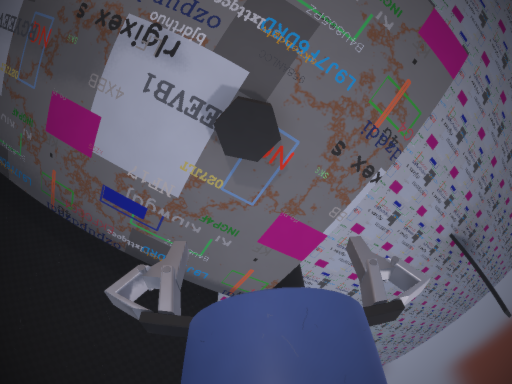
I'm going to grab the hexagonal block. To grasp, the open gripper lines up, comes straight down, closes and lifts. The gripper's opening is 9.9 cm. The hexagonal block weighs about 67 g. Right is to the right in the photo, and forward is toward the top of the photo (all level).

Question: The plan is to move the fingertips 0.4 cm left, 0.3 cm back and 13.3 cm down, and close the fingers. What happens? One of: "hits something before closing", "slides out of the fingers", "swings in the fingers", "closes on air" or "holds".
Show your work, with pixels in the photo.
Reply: Open fingertips: [211, 162] and [302, 161]
Their height above the table: 2.8 cm
Way in: clear.
Between the pads: nothing. They close 0.7 cm short of it.
Answer: closes on air

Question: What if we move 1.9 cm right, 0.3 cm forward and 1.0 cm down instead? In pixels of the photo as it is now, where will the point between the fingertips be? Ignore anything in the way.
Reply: [298, 232]

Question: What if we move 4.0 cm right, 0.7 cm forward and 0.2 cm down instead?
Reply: [334, 233]

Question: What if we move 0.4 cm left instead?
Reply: [263, 247]

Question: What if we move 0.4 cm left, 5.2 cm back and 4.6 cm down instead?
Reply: [259, 253]
